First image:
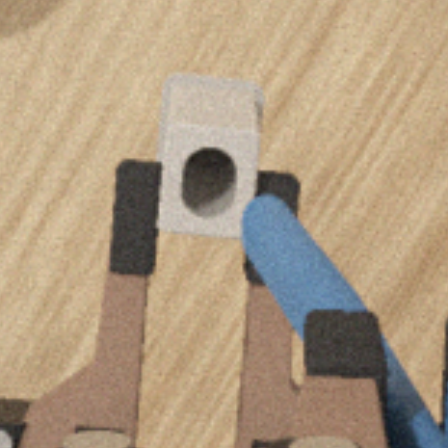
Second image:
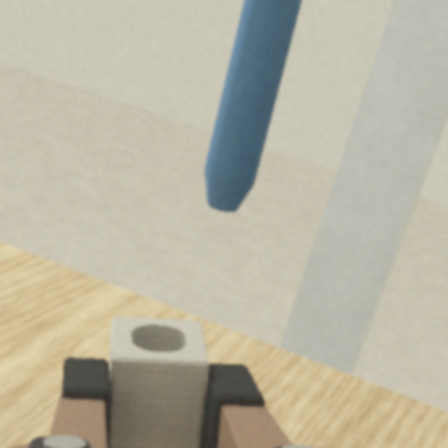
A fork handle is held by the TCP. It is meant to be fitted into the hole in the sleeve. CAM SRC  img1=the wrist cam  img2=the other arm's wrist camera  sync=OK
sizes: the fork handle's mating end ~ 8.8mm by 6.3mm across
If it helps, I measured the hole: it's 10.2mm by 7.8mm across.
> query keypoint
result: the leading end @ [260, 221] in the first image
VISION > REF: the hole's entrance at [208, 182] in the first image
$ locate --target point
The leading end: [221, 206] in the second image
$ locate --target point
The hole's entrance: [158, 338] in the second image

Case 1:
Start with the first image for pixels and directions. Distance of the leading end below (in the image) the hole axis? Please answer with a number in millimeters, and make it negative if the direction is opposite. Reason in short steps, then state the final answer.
Leading end at [260, 221], hole at [208, 182]
Gap along the axis ≈ 19.4 mm
Pushed straight in, it lands at [256, 190]
Its miss has a component of 7.9 px down in the image
Scale that way ≈ 6.96 px/mm
Offset = 7.9 / 6.96 = 1.1 mm
Answer: +1.1
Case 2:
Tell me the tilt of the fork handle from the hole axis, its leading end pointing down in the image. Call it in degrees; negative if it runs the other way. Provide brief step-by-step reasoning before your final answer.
Leading end at [260, 221]
50 mm back along its center line: [339, 331]
If it were straight, that would be at [273, 329]
The difference has a component of 3.4 px down in the image
At about 9.22 px/mm, that's 3.4 / 9.22 = 0.4 mm
Its rear end leans asin(0.4 / 50) = 0° that way
Answer: 0
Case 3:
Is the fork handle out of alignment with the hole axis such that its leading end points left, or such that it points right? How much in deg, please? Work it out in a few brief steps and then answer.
Leading end at [260, 221]
50 mm back along its center line: [339, 331]
If it were straight, that would be at [273, 329]
The difference has a component of 66.7 px right
At about 9.61 px/mm, that's 66.7 / 9.61 = 6.9 mm
Its rear end leans asin(6.9 / 50) = 8° that way, so its leading end points left
Answer: left, 8°
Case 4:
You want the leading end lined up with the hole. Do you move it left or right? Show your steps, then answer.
Leading end at [260, 221], hole at [208, 182]
Gap along the axis ≈ 19.4 mm
Pushed straight in, it lands at [256, 190]
Its miss has a component of 48.1 px right
Scale that way ≈ 7.06 px/mm
Offset = 48.1 / 7.06 = 6.8 mm
Answer: left
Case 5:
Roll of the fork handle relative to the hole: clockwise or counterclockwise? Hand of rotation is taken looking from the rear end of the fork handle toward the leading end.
counterclockwise
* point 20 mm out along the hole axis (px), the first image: [208, 213]
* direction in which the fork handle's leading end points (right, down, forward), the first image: [-0.16, -0.32, 0.93]
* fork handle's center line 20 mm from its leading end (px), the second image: [260, 50]
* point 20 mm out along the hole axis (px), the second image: [170, 199]
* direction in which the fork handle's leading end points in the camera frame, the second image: [-0.17, 0.87, 0.46]
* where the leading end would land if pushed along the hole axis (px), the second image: [207, 341]
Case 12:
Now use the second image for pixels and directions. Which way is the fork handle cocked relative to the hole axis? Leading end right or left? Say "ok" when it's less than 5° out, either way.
left
